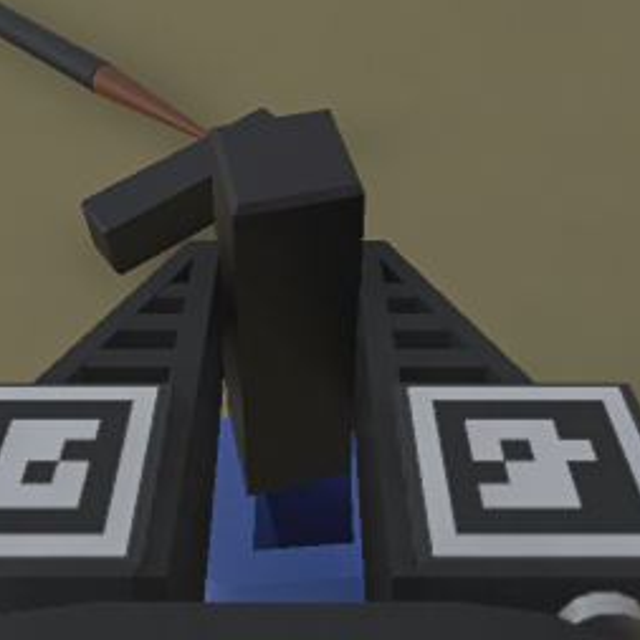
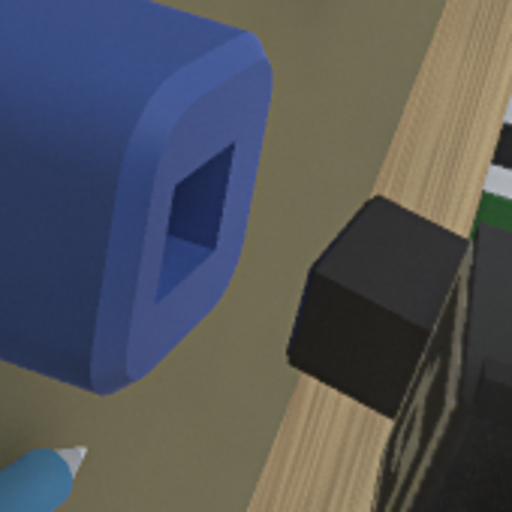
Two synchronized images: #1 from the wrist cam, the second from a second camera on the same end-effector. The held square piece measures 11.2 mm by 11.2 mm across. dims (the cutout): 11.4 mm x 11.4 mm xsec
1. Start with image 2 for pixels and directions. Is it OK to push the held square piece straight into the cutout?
Not yet. Swing the held square piece's tail end 9° up in the image, pivoting on its tip. Roll it 14° clockwise, as seen from its tail end. Move the held square piece 0.8 mm up in the image and 1.2 mm away from the camera. Then slide it straight in.
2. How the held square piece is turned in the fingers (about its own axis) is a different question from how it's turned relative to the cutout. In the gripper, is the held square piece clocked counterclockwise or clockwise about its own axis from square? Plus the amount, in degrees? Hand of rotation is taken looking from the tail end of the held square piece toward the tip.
14° counterclockwise
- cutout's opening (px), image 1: (303, 500)
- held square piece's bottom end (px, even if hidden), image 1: (287, 441)
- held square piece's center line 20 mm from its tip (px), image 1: (286, 321)
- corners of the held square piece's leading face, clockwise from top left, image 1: (234, 412), (319, 394), (343, 472), (252, 493)
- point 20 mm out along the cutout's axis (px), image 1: (277, 387)
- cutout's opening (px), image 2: (196, 220)
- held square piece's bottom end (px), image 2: (327, 274)
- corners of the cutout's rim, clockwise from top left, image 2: (174, 185), (236, 139), (215, 250), (154, 306)
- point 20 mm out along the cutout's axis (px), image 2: (411, 292)
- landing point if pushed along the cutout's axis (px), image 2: (188, 227)
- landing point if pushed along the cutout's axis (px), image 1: (303, 511)
